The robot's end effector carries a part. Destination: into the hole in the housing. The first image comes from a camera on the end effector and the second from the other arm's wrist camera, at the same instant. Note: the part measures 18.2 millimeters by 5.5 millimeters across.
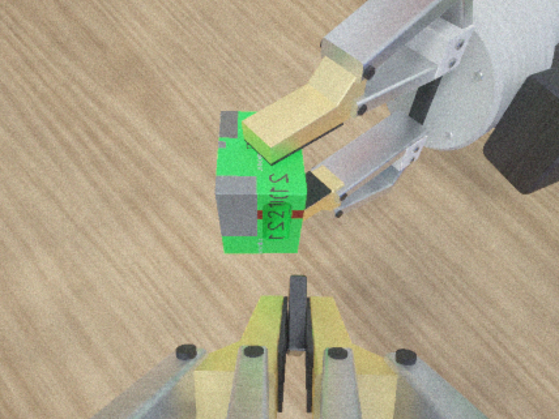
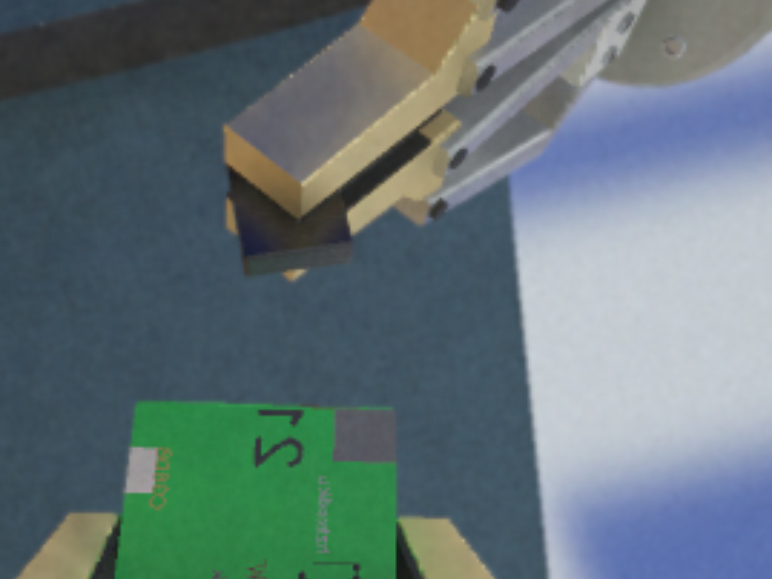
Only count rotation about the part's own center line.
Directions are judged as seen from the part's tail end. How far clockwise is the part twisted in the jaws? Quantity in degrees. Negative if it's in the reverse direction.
3

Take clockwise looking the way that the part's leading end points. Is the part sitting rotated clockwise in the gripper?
Yes
